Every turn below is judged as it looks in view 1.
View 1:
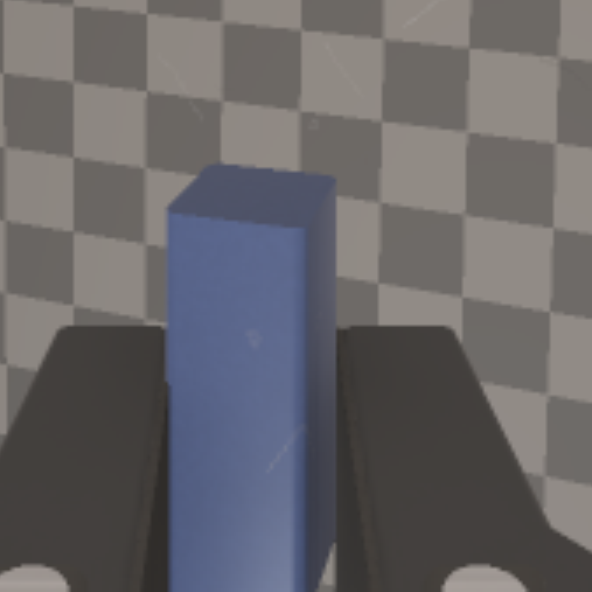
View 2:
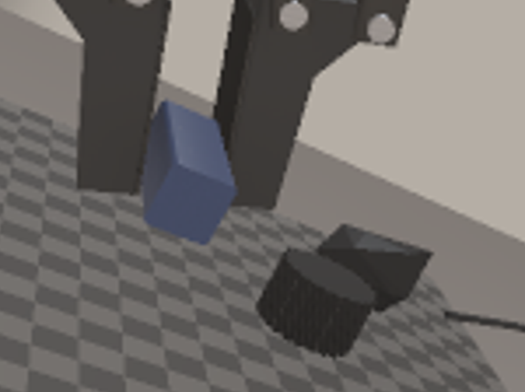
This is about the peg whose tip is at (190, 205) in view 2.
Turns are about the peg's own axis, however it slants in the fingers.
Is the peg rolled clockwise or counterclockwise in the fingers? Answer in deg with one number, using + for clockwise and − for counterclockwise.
16.9

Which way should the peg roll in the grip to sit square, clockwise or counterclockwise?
counterclockwise
